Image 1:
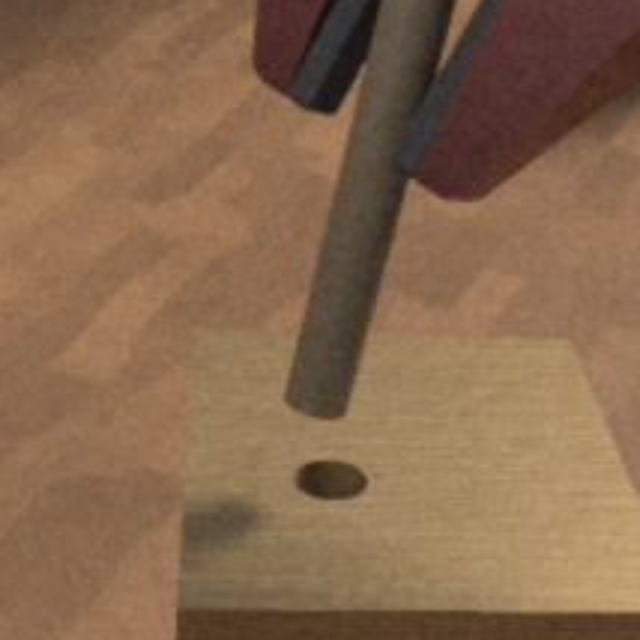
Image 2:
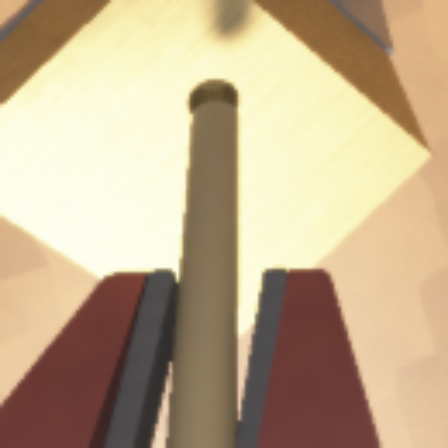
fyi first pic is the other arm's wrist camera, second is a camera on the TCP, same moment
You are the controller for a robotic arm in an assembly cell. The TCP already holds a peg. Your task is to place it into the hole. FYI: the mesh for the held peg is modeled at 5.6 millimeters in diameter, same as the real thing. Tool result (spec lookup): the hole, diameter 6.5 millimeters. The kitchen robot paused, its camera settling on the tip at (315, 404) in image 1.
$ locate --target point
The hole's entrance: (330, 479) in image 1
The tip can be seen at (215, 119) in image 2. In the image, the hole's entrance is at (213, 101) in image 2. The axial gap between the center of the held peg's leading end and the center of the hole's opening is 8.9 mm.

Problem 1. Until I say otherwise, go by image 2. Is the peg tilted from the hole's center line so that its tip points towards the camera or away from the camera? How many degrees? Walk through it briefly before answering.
If it were straight, the peg would be seen about 31° from end-on
It's seen about 42° from end-on
Its rear end leans 42 - 31 = 11° away from the camera, so its tip points towards the camera
Answer: 11° towards
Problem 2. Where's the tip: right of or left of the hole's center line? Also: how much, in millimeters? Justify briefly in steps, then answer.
Tip at (215, 119), hole at (213, 101)
Gap along the axis ≈ 8.9 mm
Pushed straight in, it lands at (213, 82)
Its miss has a component of 1.1 px right
Scale that way ≈ 8.26 px/mm
Offset = 1.1 / 8.26 = 0.1 mm
Answer: 0.1 mm right
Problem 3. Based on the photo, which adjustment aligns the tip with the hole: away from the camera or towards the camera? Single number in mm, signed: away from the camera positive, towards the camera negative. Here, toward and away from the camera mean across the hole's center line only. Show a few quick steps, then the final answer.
Image 2: tip at (215, 119), hole at (213, 101)
Image 1: tip at (315, 404), hole at (330, 479)
Let g be the gap along the axis, d the offset away from image 2's camera, and s the offset to the right in image 2
s ≈ 0.1 mm
In image 2 it looks 2.0 mm out along the axis: 0.5 g + 0.87 d = 2.0
In image 1 it looks 6.3 mm out along the axis: 0.83 g + 0.44 d + 0.34 s = 6.3
Solving: g = 9.1 mm, d = -2.9 mm
Answer: +2.9
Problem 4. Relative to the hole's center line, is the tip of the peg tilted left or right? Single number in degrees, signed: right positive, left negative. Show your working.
Tip at (215, 119)
30 mm back along its center line: (205, 355)
If it were straight, that would be at (224, 303)
The difference has a component of 21.3 px left
At about 12.04 px/mm, that's 21.3 / 12.04 = 1.8 mm
Its rear end leans asin(1.8 / 30) = 3° that way, so its tip points right
Answer: +3
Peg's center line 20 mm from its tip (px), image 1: (372, 182)
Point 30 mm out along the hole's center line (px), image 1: (355, 164)
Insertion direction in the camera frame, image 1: [-0.08, 0.89, 0.45]
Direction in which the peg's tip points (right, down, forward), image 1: [-0.24, 0.91, 0.34]
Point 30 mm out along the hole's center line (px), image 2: (220, 261)
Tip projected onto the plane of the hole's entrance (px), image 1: (309, 491)
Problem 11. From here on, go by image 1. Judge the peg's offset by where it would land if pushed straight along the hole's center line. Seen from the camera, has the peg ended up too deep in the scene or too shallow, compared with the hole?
Too shallow
